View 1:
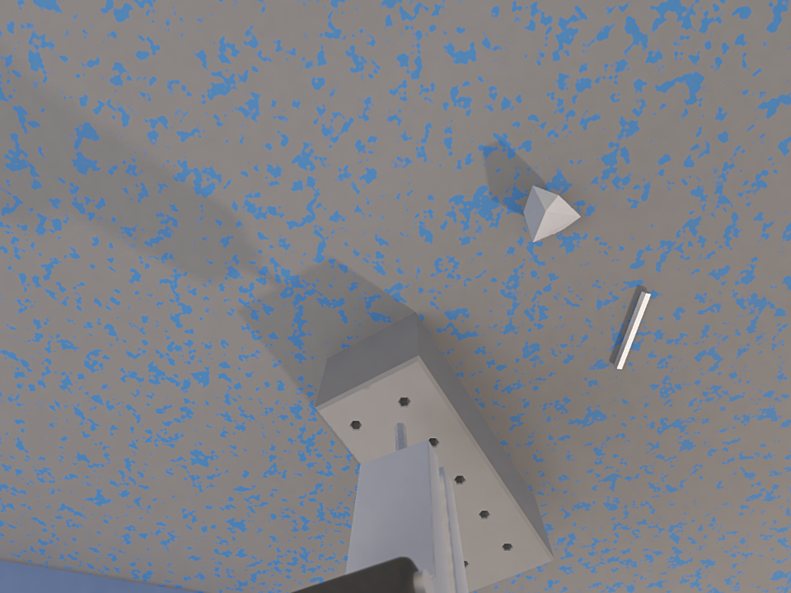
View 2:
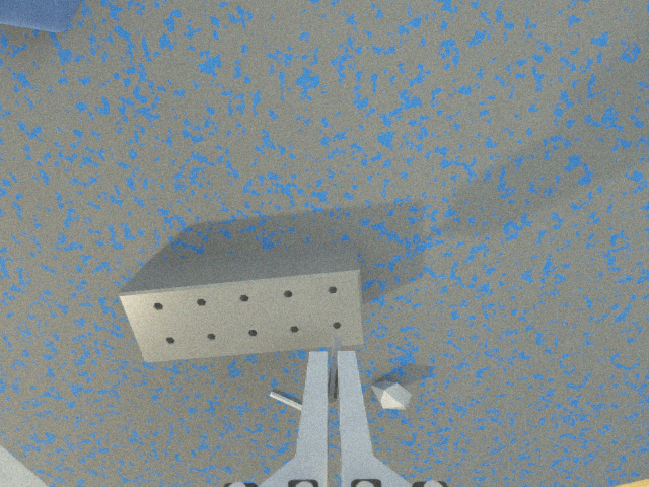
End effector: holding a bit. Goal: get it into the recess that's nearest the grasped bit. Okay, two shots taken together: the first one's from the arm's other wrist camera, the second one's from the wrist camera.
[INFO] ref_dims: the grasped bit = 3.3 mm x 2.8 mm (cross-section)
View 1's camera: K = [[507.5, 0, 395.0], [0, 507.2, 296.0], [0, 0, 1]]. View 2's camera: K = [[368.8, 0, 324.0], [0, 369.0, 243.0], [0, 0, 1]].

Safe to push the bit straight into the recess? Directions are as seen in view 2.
No. Swing the bit's back end 4.9° right, pivoting on its leading end. Move the bit 1.6 mm away from the camera. Then slide it straight in.
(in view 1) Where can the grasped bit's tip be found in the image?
(400, 426)
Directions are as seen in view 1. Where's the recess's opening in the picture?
(404, 402)
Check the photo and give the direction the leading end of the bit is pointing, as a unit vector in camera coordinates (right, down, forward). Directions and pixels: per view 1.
[-0.04, -0.47, 0.88]
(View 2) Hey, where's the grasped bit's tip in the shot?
(337, 338)
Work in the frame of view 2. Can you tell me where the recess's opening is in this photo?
(336, 325)
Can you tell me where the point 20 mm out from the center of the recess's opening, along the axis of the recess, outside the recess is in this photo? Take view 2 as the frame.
(338, 358)
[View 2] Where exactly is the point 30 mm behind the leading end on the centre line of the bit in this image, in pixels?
(331, 399)
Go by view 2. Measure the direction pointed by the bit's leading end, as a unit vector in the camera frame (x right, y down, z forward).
[0.09, -0.42, 0.90]
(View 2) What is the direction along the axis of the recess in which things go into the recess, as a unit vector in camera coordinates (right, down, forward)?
[0.01, -0.41, 0.91]
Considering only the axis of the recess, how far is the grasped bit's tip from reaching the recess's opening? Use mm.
10.3 mm
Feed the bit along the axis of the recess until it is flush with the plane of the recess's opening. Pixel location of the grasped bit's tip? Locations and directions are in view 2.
(336, 322)
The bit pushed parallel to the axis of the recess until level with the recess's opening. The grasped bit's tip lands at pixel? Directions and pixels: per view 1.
(399, 404)
